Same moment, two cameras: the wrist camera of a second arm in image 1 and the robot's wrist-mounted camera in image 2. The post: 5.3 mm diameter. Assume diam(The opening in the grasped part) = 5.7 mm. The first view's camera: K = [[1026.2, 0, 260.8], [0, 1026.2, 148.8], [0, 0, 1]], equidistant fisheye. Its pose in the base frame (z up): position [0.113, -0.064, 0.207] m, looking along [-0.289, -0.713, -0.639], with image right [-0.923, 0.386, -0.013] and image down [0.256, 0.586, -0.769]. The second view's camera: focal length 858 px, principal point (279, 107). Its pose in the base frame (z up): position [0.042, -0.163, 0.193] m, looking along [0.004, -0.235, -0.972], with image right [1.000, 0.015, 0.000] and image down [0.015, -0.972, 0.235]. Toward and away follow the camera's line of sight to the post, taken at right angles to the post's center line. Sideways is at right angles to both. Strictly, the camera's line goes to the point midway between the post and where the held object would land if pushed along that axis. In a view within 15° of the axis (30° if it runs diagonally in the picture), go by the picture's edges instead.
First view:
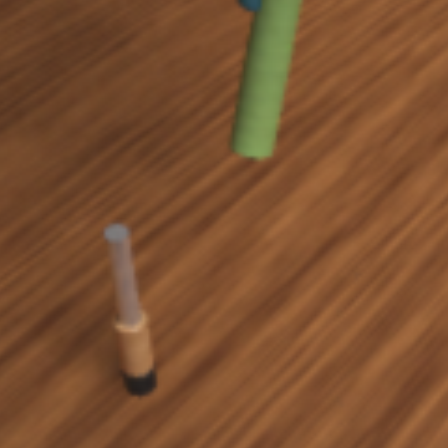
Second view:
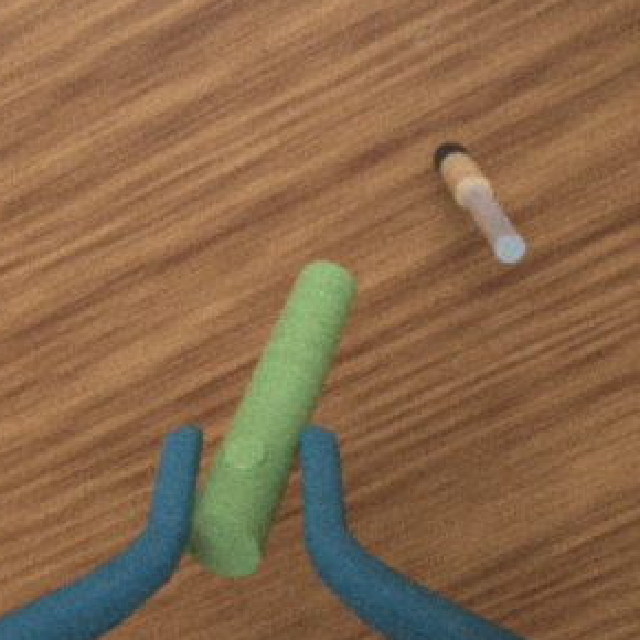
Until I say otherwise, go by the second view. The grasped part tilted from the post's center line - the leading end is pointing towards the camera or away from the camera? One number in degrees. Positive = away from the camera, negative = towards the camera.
-5
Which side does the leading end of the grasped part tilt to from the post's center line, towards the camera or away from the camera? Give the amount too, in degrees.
Towards, 5°
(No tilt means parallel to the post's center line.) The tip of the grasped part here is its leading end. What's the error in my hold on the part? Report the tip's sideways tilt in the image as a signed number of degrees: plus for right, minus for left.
20°
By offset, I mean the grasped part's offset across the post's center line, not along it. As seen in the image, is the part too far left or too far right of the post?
Too far left
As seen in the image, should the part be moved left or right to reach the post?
Right
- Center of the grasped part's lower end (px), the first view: (250, 149)
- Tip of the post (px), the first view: (116, 232)
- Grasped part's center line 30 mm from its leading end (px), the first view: (275, 17)
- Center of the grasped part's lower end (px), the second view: (327, 285)
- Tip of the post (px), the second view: (509, 248)
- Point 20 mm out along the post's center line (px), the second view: (544, 300)
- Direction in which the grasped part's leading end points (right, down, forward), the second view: [0.29, -0.41, 0.86]
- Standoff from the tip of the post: 10.6 mm
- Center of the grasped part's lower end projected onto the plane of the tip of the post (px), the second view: (324, 259)
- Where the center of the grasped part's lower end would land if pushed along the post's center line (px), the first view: (251, 186)
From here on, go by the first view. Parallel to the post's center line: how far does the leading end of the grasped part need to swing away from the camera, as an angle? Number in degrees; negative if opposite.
16
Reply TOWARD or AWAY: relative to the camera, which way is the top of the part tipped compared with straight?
AWAY
